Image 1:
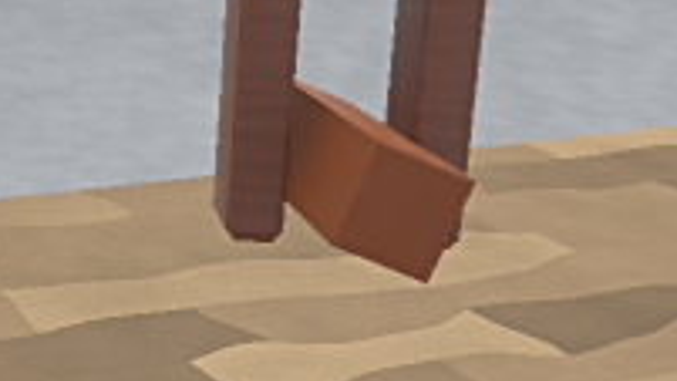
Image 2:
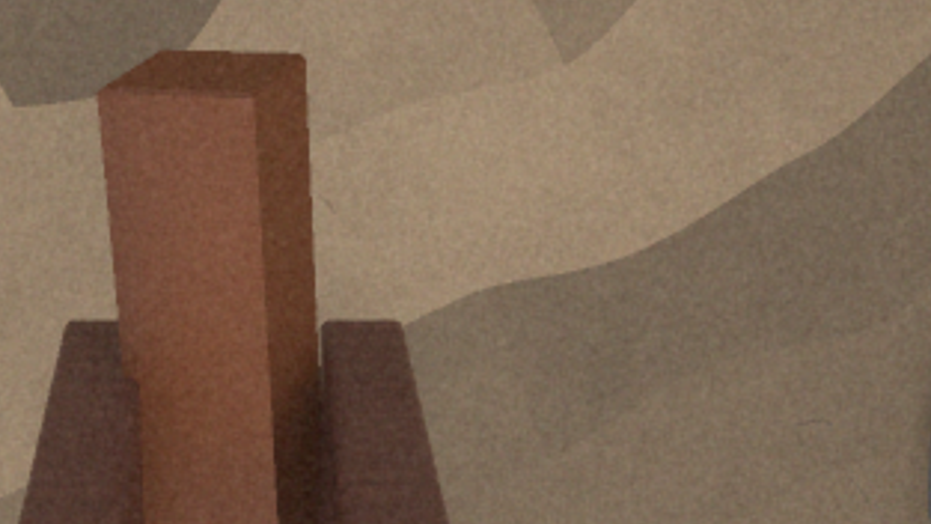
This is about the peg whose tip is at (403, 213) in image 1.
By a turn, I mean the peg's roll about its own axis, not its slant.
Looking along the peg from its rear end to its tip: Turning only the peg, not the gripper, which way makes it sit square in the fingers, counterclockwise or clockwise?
Clockwise
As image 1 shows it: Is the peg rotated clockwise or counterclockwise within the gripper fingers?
Clockwise
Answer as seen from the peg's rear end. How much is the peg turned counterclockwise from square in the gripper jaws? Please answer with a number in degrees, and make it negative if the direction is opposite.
20
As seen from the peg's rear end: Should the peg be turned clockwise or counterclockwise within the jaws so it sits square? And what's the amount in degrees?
Clockwise, 20 deg
